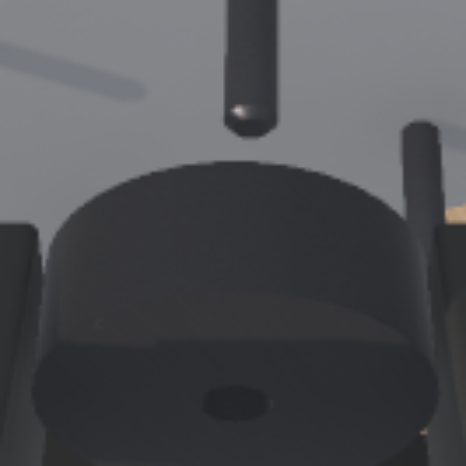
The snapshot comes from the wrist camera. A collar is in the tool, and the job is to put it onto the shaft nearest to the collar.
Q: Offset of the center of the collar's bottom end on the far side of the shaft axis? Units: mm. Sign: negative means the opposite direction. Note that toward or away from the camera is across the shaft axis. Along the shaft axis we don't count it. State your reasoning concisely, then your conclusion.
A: Leading end at (235, 278), shaft at (250, 129)
Gap along the axis ≈ 21.3 mm
Pushed straight on, it lands at (238, 116)
Its miss has a component of 12.7 px towards the camera
Scale that way ≈ 4.54 px/mm
Offset = 12.7 / 4.54 = 2.8 mm
Final answer: -2.8
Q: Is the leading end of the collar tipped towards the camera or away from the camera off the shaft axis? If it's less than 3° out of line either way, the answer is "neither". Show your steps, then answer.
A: Leading end at (235, 278)
10 mm back along its center line: (235, 357)
If it were straight, that would be at (234, 362)
The difference has a component of 5.0 px towards the camera
At about 3.7 px/mm, that's 5.0 / 3.7 = 1.4 mm
Its rear end leans asin(1.4 / 10) = 8° that way, so its leading end points away from the camera
Final answer: away
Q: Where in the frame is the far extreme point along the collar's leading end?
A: (235, 373)
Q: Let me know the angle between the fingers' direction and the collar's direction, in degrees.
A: 12
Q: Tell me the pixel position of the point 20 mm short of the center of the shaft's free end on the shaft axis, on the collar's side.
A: (248, 278)
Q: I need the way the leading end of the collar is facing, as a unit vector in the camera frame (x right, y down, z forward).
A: [0.00, -0.77, 0.63]
